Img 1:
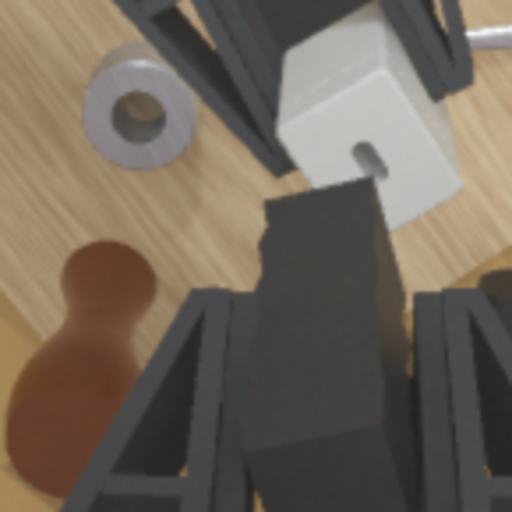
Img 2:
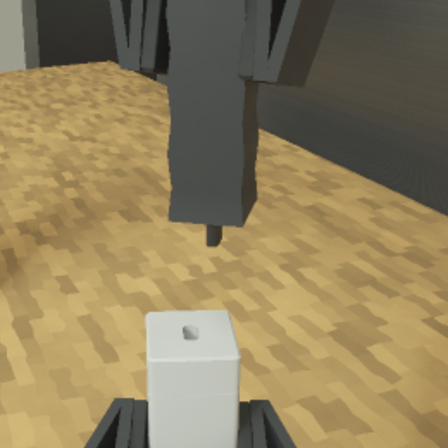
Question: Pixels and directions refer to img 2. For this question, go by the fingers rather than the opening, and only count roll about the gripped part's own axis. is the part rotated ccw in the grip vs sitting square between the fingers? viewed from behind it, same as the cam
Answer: yes

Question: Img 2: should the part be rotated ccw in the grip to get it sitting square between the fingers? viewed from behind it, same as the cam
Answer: no

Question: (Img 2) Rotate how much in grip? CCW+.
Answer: -14°

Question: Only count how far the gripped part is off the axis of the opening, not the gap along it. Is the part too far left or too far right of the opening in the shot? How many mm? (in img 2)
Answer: Right, 3.2 mm

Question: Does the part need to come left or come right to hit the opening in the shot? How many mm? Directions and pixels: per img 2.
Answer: Left, 3.2 mm

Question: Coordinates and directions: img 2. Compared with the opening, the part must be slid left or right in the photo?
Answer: Left

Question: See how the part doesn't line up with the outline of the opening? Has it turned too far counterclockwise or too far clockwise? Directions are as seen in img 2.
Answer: clockwise

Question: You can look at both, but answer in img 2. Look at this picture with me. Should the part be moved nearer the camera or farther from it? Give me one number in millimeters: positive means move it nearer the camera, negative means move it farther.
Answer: -1.1 mm

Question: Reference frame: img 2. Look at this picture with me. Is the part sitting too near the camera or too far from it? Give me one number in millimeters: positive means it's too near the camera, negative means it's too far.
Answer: +1.1 mm

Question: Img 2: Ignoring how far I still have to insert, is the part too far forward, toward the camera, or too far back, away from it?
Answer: It's too far forward.
